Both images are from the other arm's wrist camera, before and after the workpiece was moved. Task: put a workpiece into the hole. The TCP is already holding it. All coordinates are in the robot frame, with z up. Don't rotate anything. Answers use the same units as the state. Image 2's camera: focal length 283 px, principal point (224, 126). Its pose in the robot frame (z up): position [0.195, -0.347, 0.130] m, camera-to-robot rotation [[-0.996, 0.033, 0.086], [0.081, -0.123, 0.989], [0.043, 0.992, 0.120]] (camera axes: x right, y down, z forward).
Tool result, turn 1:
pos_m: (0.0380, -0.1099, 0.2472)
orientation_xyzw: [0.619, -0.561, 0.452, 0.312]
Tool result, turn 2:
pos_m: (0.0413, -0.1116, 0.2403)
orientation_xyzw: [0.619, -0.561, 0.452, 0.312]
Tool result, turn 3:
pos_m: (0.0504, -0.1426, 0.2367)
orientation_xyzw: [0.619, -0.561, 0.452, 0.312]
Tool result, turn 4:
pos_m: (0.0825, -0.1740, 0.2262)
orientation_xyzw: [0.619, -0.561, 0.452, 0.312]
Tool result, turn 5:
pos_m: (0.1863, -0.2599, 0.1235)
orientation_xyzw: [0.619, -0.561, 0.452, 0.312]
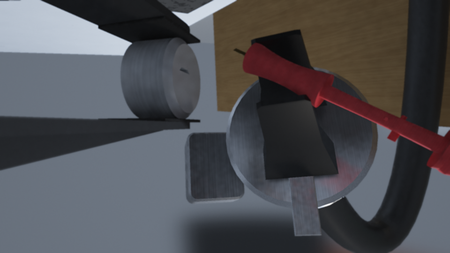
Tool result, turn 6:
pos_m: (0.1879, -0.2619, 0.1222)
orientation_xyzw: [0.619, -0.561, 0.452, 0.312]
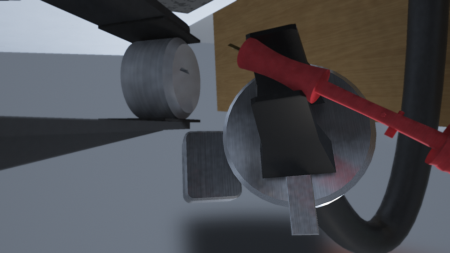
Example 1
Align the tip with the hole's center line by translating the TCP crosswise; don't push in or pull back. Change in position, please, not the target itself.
(0.0017, -0.0080, 0.0074)
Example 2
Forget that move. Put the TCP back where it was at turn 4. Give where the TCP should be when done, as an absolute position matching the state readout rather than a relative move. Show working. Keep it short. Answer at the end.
Now at (0.1879, -0.2619, 0.1222)
Move by (-0.1054, 0.0879, 0.1040)
x: 0.1879 - 0.1054 = 0.0825
y: -0.2619 + 0.0879 = -0.1740
z: 0.1222 + 0.1040 = 0.2262
Answer: (0.0825, -0.1740, 0.2262)
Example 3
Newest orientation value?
[0.619, -0.561, 0.452, 0.312]
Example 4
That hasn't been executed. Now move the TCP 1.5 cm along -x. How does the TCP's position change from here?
(-0.0150, 0.0000, 0.0000)
